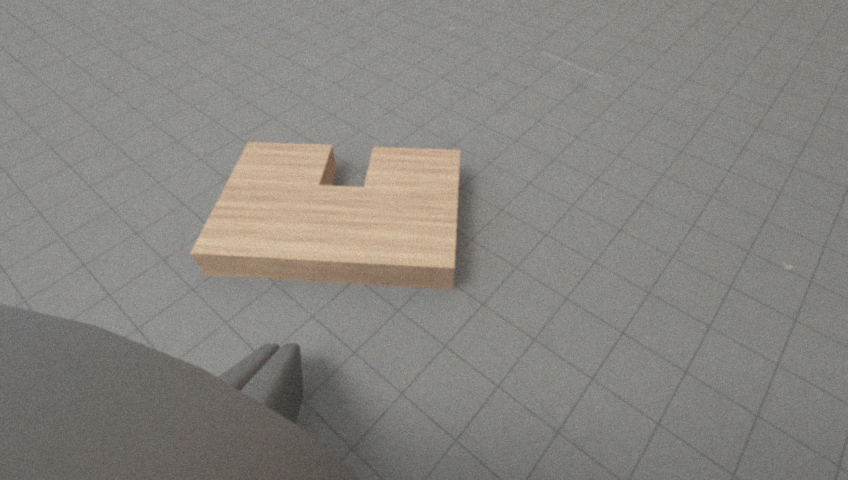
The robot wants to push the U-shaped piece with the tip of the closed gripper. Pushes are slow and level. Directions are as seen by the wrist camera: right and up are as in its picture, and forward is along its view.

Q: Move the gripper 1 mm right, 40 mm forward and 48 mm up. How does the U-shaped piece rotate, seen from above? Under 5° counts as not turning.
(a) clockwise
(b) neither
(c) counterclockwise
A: a

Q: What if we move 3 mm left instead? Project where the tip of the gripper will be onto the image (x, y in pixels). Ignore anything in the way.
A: (271, 370)
